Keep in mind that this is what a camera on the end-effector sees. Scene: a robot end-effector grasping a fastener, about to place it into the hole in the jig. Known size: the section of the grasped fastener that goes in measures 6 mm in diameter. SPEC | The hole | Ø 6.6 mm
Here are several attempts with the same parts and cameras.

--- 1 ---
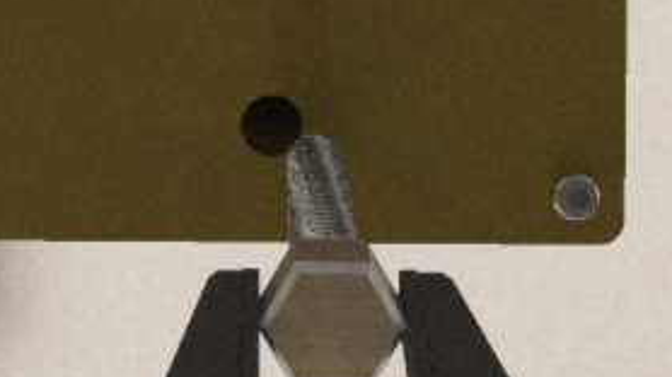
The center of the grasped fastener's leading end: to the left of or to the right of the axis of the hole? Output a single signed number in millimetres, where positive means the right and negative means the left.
4.1

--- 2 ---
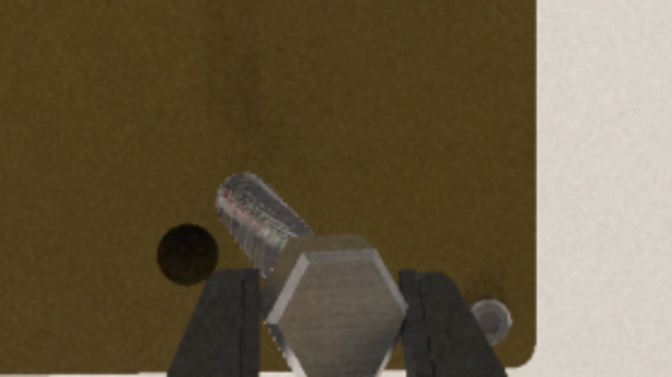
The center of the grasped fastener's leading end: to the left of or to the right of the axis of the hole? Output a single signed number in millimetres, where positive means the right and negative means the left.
6.1

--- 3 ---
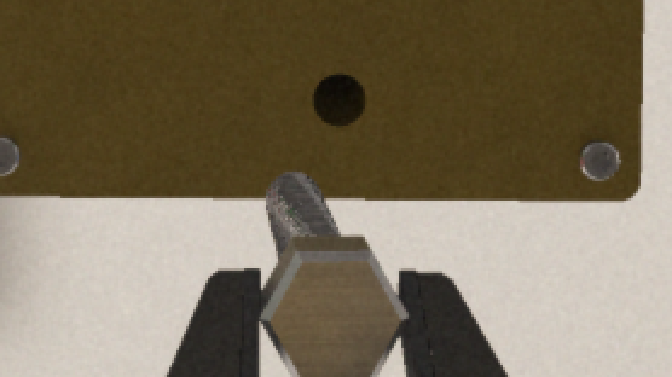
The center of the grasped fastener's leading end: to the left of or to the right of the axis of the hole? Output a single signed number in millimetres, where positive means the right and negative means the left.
-7.0

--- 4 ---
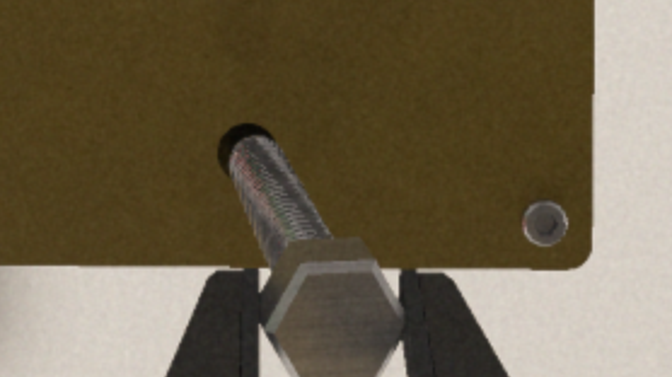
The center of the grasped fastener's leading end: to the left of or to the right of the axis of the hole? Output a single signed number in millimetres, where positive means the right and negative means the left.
0.9

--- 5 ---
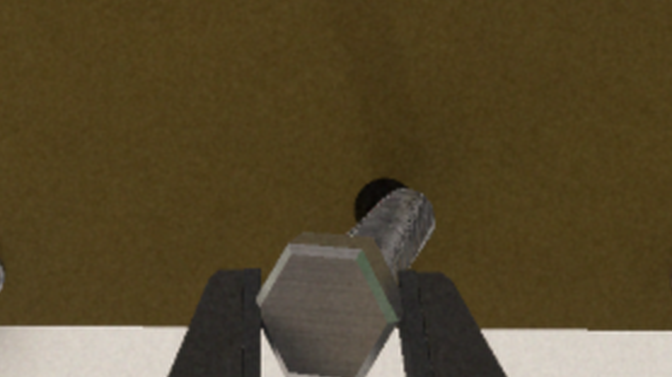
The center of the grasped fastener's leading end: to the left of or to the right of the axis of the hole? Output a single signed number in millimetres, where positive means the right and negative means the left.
1.9

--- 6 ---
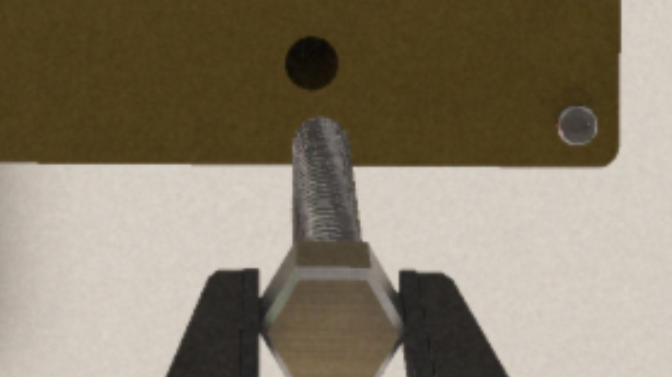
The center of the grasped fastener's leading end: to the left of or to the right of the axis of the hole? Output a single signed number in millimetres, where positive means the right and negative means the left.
0.0

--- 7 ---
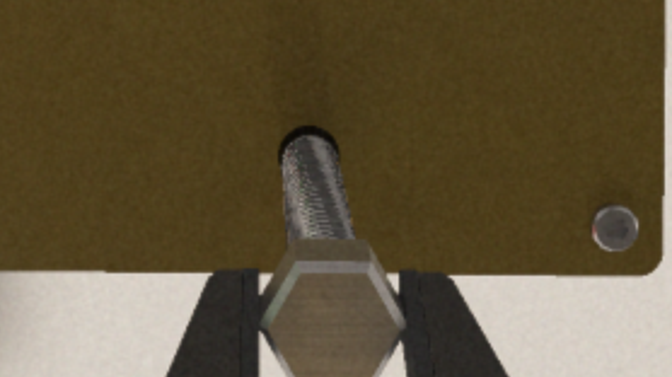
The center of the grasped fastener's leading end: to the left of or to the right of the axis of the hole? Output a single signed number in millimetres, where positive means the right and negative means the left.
0.0

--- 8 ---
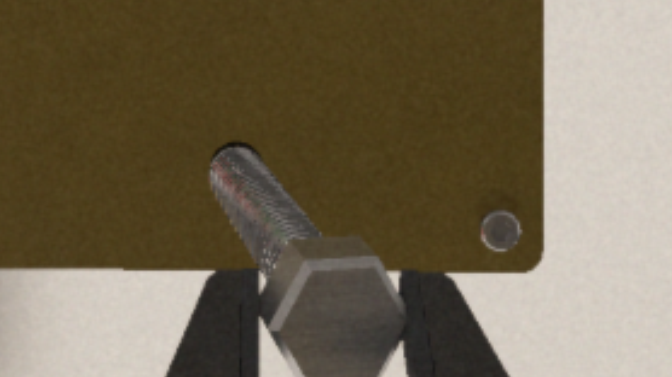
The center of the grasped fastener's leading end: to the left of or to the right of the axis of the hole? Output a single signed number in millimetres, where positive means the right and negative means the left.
0.3
